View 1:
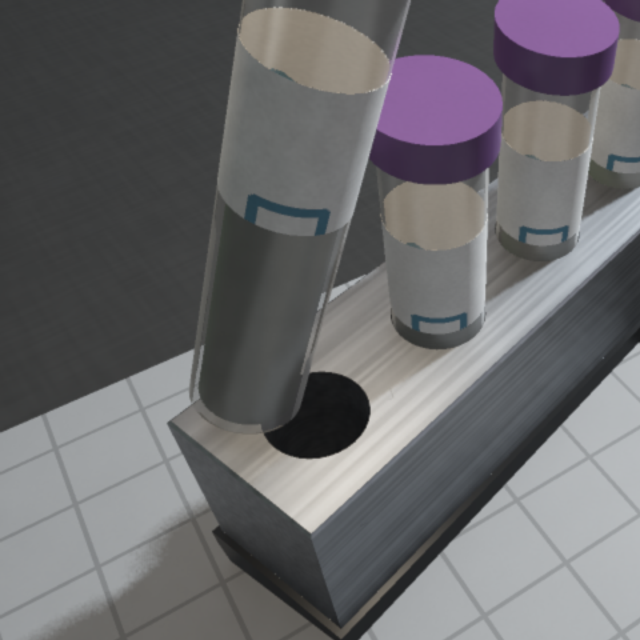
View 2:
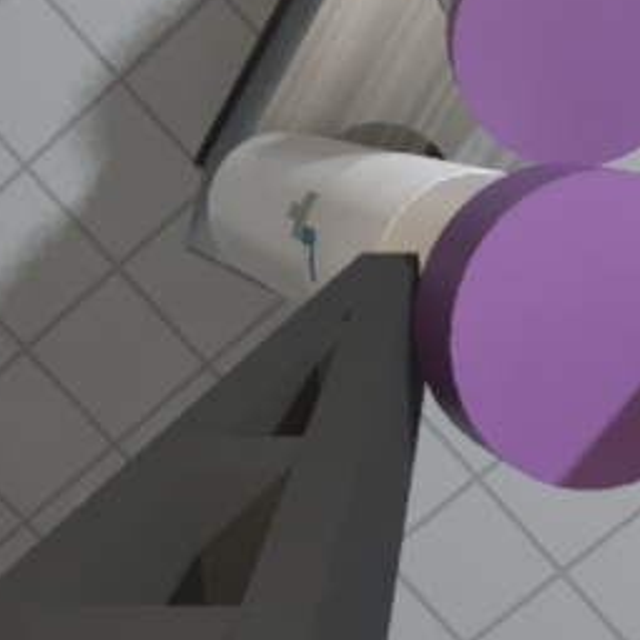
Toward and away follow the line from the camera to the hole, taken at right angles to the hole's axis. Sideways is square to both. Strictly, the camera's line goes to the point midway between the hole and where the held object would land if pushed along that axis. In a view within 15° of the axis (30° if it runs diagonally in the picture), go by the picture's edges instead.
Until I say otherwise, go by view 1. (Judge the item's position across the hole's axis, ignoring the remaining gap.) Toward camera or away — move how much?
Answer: 6 mm toward the camera.

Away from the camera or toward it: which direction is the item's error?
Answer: Away from the camera.

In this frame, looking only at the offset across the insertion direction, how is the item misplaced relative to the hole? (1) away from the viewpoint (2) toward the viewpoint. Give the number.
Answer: 1

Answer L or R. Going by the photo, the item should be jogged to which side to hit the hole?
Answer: R

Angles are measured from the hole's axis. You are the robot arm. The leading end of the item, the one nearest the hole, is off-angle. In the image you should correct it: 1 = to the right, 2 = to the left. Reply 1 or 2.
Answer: 1
